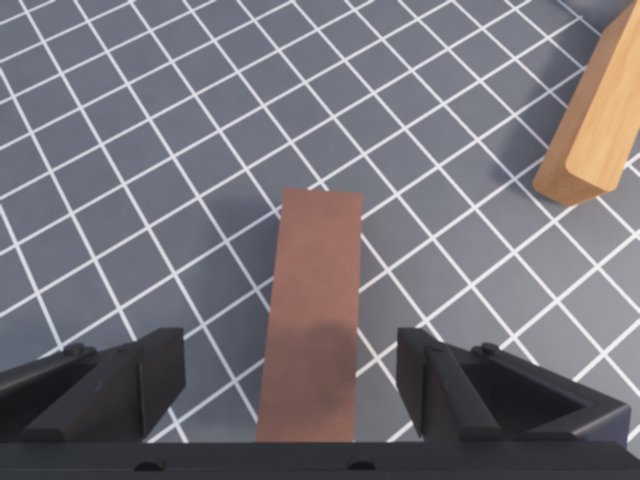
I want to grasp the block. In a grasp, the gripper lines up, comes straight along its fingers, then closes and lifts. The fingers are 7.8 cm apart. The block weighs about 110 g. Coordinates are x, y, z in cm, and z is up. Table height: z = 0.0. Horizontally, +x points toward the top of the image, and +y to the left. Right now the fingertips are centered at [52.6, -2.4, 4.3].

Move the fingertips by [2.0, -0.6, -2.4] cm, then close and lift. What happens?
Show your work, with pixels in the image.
Open fingertips: [227, 303] and [393, 302]
Their height above the table: 1.9 cm
Way in: clear.
The fingers overlap it by 1.5 cm from their tips.
Width at the pads: 3.9 cm
Once gripped, the pads press on it head-on.
Weight: about 110 g
Center of mass: [314, 306]
The pads can hold that.
Answer: It's held firmly, and lifts cleanly.
